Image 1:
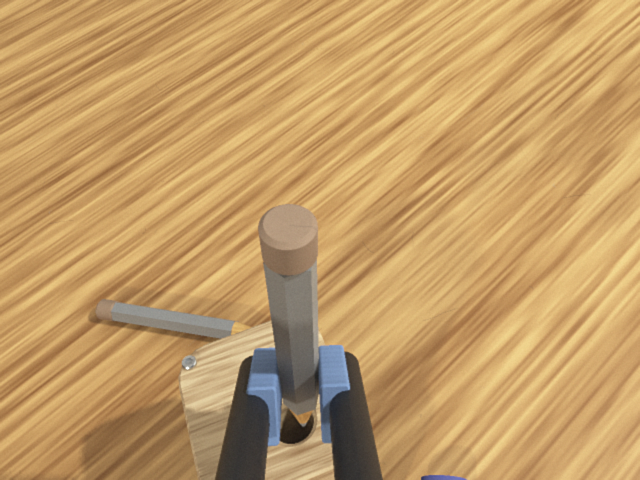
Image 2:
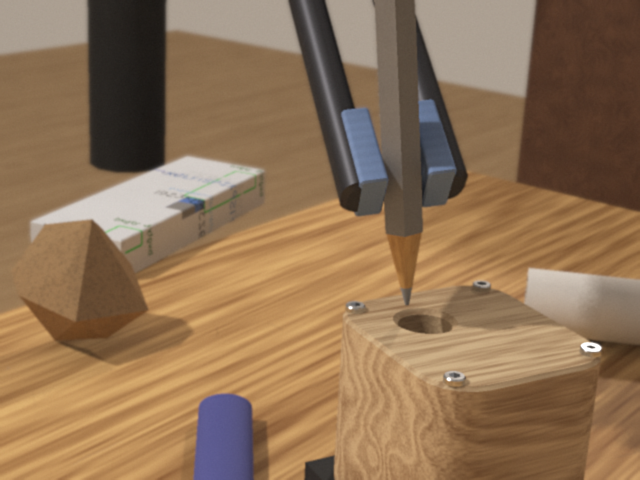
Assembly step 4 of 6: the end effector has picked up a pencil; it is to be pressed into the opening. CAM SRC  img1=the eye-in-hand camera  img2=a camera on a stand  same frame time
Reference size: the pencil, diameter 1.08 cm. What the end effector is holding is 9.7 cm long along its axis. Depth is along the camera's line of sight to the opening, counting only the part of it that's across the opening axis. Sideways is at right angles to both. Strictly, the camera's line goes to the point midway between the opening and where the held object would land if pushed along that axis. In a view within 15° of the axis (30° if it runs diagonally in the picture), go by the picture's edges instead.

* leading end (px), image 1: [303, 424]

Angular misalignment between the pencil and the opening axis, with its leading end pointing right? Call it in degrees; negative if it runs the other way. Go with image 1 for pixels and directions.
-6.9

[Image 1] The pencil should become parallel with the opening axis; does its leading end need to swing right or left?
right
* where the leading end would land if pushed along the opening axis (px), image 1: [305, 428]
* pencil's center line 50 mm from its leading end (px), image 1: [297, 347]
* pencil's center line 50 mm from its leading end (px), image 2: [399, 116]
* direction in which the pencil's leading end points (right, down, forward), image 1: [0.01, 0.62, 0.79]
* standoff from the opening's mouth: 3.4 mm
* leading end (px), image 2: [407, 304]
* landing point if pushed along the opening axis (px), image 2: [406, 316]
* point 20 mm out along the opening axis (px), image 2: [431, 247]
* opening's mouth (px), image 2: [425, 320]
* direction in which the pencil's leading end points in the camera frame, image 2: [0.06, 0.92, 0.38]
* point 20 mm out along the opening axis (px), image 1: [279, 396]
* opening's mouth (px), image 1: [291, 420]

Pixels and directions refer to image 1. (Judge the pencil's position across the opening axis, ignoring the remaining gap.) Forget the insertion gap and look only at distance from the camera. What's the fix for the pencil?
Move it away from the camera.

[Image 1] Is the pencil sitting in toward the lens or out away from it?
in

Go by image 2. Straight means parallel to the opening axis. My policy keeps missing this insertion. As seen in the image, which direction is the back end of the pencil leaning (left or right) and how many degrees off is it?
Left, 6.2 degrees

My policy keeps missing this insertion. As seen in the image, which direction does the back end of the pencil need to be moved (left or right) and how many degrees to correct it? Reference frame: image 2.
Right, 6.2 degrees
